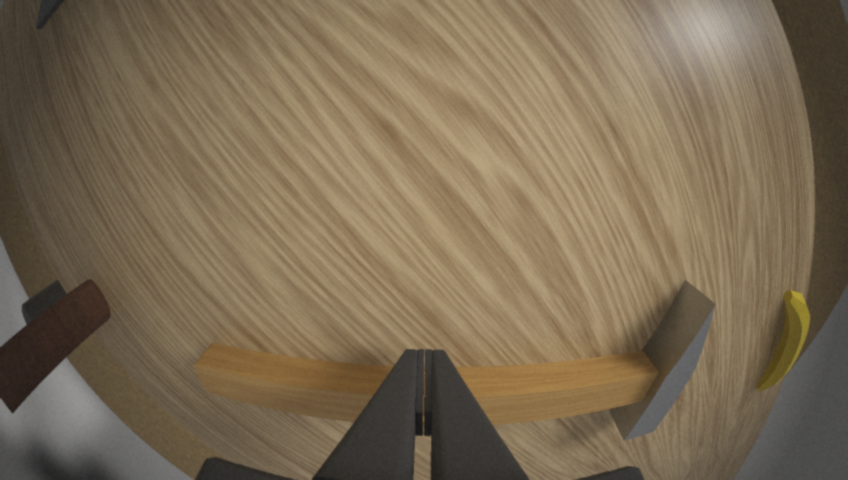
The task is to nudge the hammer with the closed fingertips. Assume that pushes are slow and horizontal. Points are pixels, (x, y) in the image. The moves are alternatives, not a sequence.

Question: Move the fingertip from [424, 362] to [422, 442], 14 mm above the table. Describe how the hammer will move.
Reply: It slides, and turns counterclockwise by about 25° (seen from above).

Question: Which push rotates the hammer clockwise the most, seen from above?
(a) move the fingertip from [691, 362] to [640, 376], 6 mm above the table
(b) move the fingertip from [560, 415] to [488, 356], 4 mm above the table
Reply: (b)

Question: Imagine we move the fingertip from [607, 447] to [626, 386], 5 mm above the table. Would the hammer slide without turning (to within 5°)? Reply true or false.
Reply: true

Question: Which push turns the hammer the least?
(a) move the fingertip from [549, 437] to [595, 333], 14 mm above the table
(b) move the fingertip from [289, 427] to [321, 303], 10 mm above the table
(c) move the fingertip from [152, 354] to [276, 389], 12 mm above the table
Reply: (c)

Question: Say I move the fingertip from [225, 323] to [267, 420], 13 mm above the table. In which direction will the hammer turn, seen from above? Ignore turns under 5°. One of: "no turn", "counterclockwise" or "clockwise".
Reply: counterclockwise

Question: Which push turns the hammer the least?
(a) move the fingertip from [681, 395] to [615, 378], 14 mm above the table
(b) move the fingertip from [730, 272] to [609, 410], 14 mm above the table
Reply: (a)

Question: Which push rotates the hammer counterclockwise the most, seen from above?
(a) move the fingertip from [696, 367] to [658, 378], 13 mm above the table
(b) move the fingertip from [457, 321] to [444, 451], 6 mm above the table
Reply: (b)

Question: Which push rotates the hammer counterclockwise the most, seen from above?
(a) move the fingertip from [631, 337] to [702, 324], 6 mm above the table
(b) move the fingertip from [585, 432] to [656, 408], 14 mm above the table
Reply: (b)
